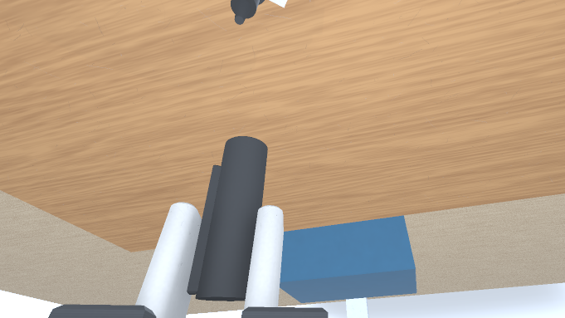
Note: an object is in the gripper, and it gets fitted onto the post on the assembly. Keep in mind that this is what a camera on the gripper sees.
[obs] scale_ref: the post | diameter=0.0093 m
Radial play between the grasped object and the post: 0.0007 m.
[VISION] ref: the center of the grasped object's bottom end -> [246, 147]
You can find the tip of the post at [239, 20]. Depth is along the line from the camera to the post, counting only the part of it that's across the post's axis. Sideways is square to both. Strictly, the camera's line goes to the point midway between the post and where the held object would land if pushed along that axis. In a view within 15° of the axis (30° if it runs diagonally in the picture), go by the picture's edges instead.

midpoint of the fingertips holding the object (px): [231, 219]
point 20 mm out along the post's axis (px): [227, 57]
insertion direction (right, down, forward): [-0.02, -0.77, 0.64]
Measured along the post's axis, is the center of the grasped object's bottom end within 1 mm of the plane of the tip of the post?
no
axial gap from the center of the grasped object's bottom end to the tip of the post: 23.5 mm
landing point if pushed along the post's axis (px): [255, 101]
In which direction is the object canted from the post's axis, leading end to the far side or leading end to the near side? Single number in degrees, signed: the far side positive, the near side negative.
-8.4
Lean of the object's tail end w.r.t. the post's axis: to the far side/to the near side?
far side
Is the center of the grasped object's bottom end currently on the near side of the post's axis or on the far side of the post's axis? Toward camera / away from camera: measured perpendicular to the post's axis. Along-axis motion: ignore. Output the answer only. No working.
far side
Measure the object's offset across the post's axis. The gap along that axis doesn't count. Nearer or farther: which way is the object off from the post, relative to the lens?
Farther
